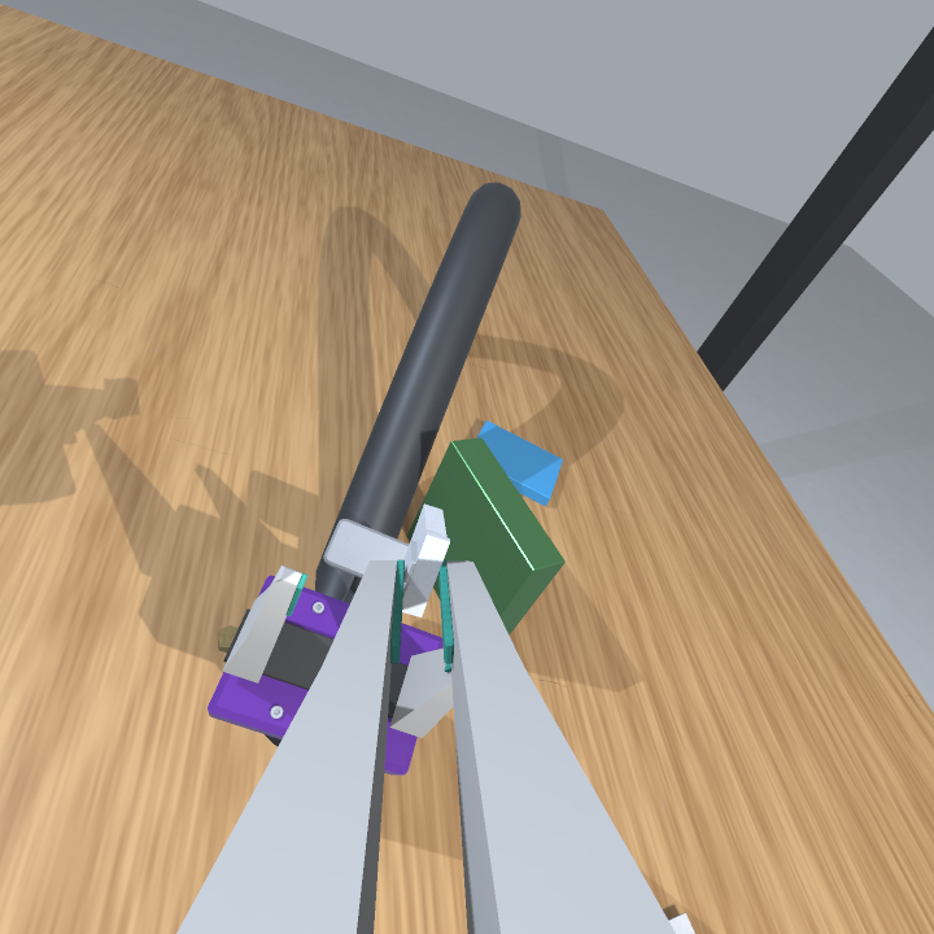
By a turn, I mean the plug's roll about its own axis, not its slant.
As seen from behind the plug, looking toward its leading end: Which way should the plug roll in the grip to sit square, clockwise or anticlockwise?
Anticlockwise
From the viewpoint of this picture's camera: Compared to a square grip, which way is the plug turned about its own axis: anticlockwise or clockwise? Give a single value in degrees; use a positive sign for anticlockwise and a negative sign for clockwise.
-18
